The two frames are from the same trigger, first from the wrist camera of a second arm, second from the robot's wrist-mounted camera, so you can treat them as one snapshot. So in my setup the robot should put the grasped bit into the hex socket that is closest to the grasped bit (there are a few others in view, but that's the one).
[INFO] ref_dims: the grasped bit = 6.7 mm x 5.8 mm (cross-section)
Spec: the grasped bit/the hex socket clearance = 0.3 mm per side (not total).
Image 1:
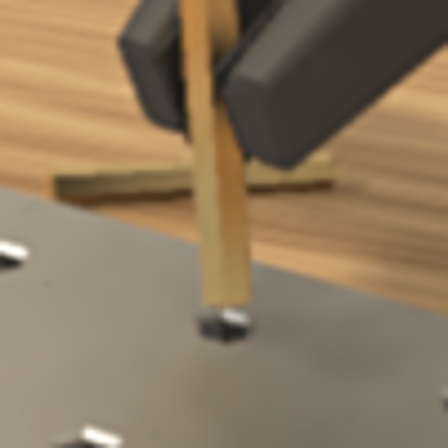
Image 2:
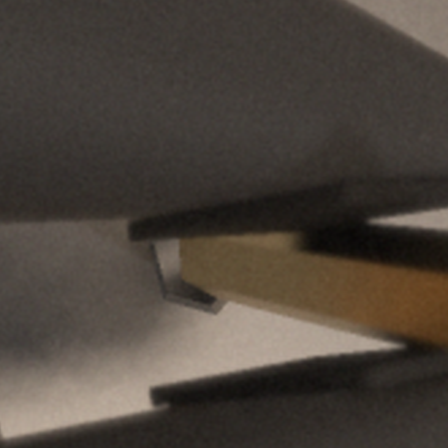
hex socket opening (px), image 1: [224, 326]
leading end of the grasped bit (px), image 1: [228, 300]
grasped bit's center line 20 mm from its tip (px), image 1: [218, 148]
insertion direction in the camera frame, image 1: [-0.13, 0.89, 0.44]
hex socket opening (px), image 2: [200, 257]
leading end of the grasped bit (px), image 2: [213, 252]
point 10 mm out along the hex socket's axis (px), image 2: [245, 246]
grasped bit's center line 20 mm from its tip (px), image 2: [328, 273]
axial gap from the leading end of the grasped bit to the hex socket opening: 4 mm
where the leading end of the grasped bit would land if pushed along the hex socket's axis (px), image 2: [197, 256]
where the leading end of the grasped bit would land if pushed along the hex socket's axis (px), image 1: [226, 326]

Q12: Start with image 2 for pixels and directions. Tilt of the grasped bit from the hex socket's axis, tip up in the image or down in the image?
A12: up

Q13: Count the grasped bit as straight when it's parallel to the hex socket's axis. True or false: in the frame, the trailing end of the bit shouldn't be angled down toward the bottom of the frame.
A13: True

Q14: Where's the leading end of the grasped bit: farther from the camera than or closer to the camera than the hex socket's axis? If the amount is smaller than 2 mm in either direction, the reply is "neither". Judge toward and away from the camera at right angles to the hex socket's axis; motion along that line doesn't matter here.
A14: neither

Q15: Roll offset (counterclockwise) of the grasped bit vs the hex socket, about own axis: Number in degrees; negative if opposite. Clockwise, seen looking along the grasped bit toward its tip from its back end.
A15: -9

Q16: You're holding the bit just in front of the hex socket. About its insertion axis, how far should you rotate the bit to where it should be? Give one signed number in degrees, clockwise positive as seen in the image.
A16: -9°
